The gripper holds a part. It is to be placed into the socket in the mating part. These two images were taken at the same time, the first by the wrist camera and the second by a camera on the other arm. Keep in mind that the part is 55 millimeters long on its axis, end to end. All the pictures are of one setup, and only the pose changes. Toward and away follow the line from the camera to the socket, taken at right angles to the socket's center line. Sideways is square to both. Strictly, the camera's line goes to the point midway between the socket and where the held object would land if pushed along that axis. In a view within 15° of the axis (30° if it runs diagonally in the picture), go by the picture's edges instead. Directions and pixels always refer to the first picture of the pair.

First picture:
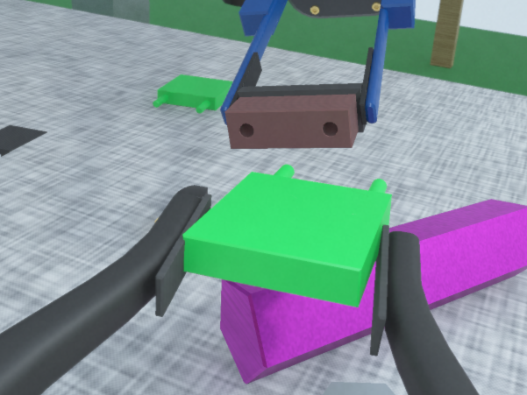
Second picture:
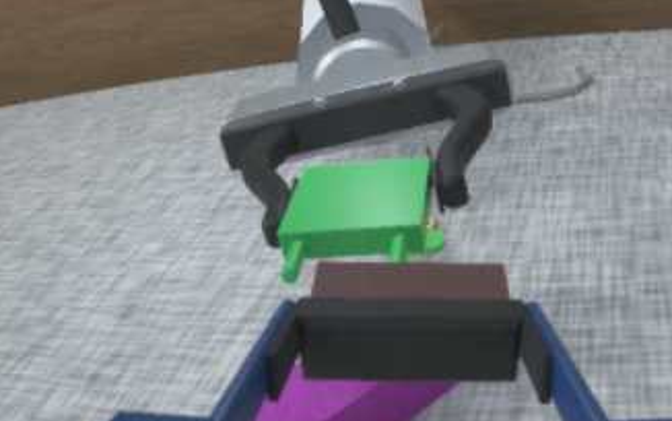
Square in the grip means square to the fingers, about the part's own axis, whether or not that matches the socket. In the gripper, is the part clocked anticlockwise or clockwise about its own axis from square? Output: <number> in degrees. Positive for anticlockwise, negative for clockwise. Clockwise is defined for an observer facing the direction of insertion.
5
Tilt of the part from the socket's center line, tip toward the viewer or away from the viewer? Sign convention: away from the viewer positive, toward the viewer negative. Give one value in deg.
2
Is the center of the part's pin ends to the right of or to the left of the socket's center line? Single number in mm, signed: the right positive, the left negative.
19.8
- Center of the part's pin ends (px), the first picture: [333, 177]

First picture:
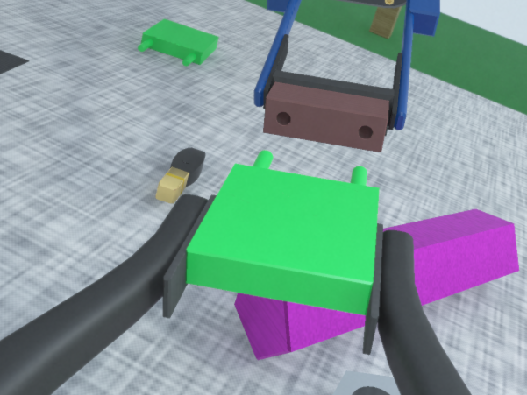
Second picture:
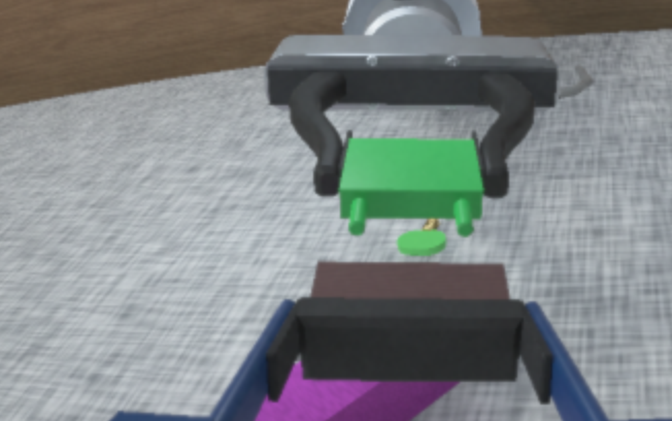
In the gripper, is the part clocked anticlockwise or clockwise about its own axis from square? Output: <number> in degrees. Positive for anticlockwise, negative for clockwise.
0
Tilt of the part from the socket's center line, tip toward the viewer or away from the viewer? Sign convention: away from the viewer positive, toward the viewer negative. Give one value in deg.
0
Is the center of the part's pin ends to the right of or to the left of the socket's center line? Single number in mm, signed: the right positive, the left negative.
0.0
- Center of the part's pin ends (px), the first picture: [312, 163]

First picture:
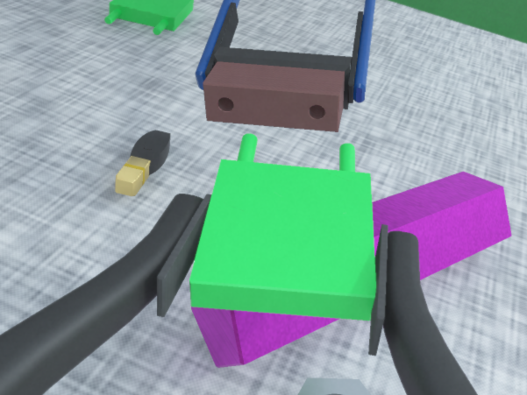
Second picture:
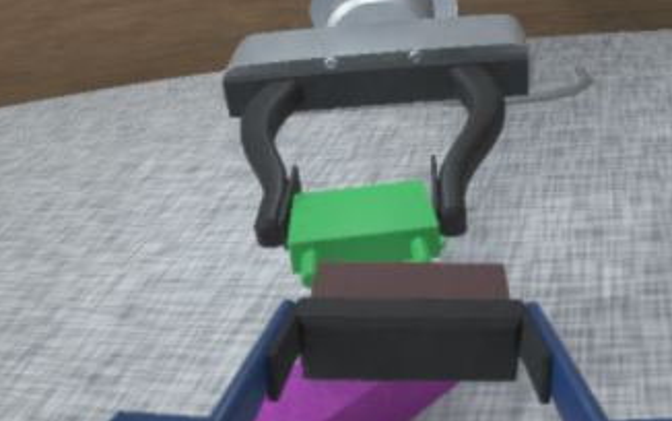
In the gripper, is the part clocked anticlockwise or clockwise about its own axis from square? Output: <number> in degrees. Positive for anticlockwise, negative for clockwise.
0
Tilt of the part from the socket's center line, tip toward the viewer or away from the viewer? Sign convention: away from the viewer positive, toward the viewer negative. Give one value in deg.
-4
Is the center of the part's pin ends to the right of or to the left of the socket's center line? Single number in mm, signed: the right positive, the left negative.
11.4
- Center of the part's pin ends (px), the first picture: [298, 142]

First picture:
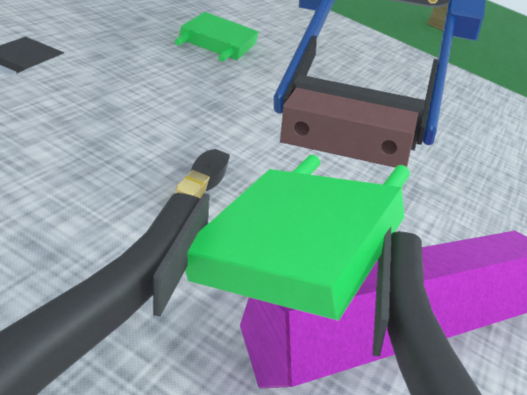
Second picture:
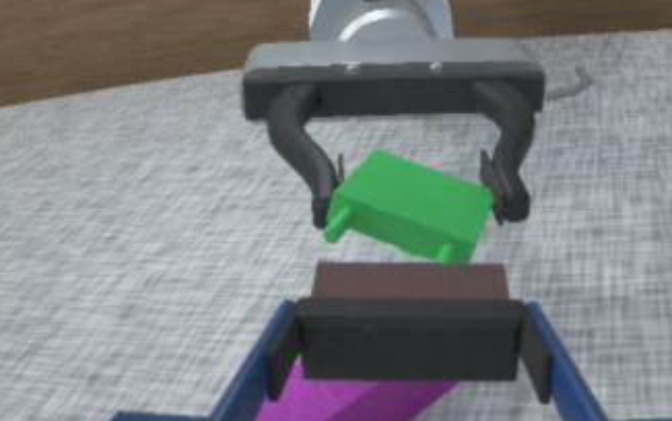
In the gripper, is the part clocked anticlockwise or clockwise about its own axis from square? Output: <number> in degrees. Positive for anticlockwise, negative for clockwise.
16
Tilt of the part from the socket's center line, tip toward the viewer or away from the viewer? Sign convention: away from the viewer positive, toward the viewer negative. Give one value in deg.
-7
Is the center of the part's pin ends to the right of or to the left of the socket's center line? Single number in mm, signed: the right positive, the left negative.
6.7
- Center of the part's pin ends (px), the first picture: [357, 165]

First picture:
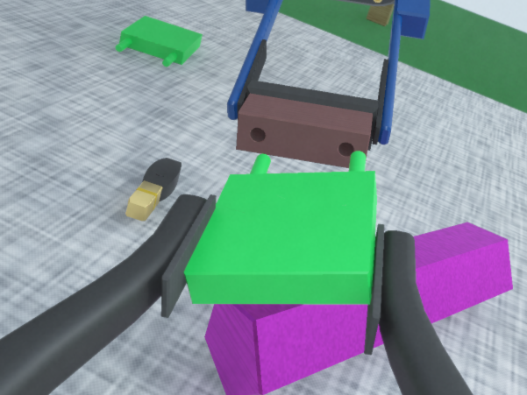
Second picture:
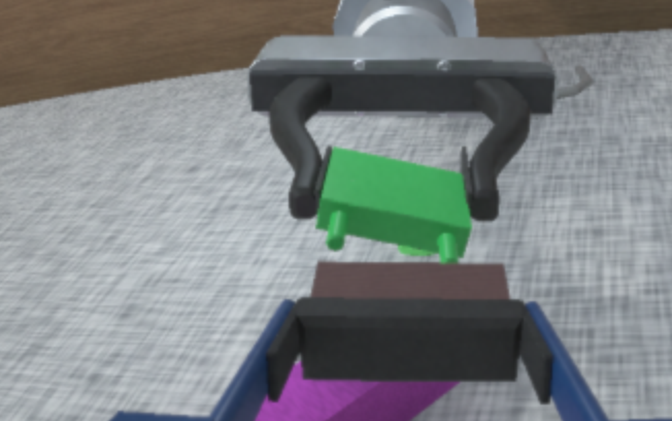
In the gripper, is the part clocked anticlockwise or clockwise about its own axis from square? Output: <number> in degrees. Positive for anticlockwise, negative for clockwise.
12
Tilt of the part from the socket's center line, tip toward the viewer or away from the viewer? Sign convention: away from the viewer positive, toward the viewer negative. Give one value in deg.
-2
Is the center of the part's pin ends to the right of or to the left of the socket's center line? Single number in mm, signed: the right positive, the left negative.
4.1
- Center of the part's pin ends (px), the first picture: [310, 157]

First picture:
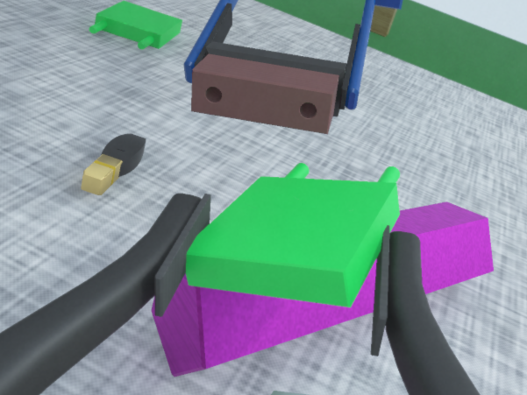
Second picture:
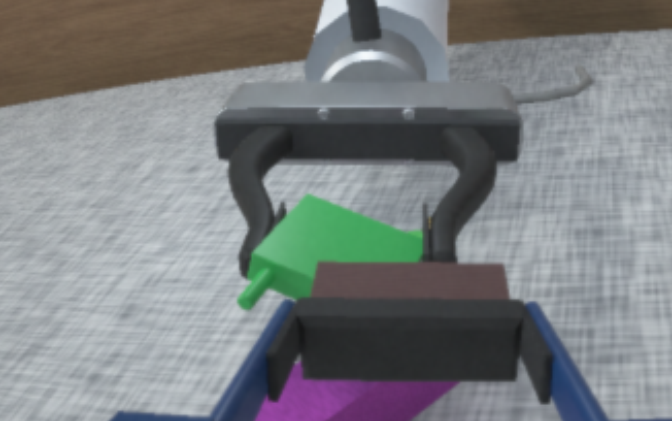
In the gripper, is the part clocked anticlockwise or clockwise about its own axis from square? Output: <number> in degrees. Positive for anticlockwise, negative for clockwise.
16
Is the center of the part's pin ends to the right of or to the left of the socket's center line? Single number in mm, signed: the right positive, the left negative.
31.2
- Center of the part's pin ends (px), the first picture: [346, 170]
